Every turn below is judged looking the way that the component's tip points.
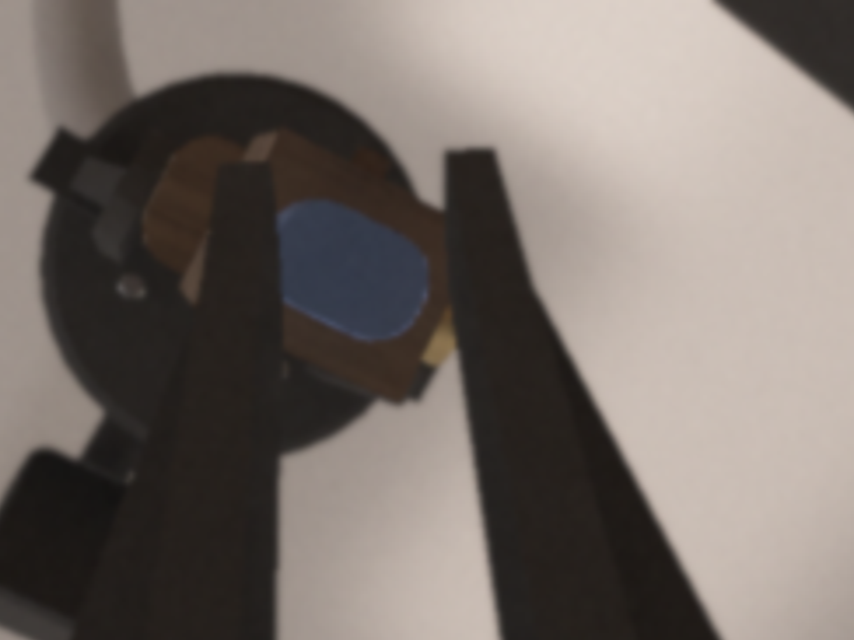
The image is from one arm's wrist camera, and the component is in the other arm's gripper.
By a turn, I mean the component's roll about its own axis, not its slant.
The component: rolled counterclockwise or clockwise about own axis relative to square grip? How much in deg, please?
4° clockwise
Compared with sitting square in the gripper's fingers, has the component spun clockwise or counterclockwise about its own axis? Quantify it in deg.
4° clockwise
